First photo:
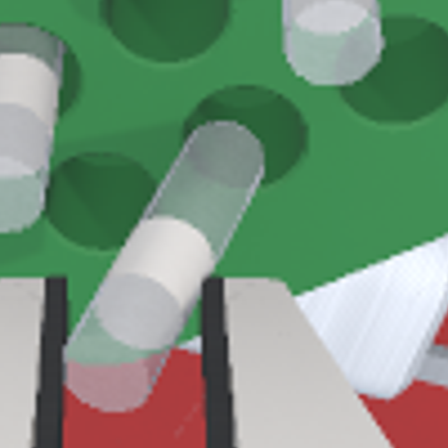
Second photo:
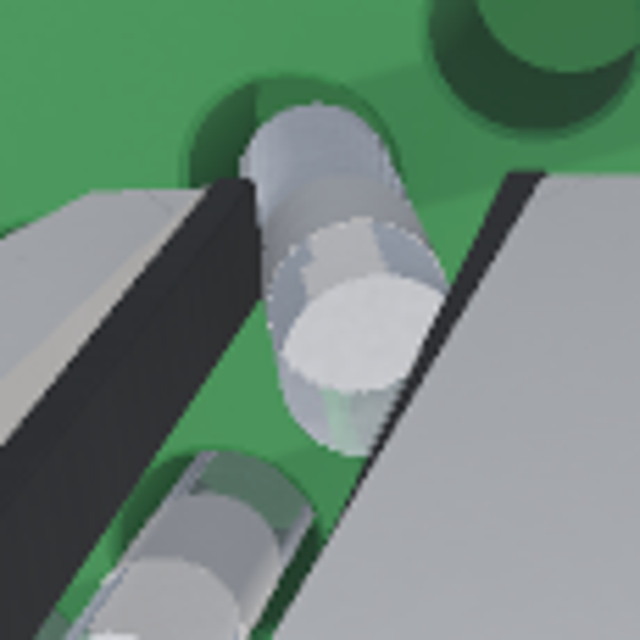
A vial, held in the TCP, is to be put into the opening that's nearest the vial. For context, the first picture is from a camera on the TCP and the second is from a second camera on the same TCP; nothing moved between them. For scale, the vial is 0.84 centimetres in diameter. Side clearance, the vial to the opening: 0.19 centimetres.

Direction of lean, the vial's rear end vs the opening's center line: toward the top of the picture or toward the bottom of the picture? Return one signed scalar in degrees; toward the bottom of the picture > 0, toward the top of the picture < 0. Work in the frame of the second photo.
-1

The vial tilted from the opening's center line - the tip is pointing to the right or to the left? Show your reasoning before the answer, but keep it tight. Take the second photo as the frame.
Tip at (314, 170)
30 mm back along its center line: (362, 317)
If it were straight, that would be at (171, 335)
The difference has a component of 185.2 px to the right
At about 21.62 px/mm, that's 185.2 / 21.62 = 8.6 mm
Its rear end leans asin(8.6 / 30) = 17° that way, so its tip points to the left
Answer: Left

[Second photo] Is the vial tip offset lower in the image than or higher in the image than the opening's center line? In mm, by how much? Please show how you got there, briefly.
Tip at (314, 170), opening at (290, 178)
Gap along the axis ≈ 1.2 mm
Pushed straight in, it lands at (319, 165)
Its miss has a component of 12.6 px toward the top of the picture
Scale that way ≈ 16.41 px/mm
Offset = 12.6 / 16.41 = 0.8 mm
Answer: 0.8 mm higher
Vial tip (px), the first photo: (227, 153)
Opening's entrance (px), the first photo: (245, 141)
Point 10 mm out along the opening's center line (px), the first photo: (246, 195)
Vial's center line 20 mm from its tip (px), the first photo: (167, 262)
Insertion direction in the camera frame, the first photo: [0.04, -0.60, 0.80]
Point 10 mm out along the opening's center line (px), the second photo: (248, 225)
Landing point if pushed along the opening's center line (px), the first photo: (227, 147)

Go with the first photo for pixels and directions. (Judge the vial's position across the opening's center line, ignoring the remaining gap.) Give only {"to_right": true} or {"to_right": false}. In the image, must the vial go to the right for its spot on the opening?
{"to_right": true}

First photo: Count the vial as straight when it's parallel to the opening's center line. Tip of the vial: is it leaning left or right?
Right.

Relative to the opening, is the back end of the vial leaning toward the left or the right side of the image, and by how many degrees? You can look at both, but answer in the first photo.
Toward the left side, 17 degrees
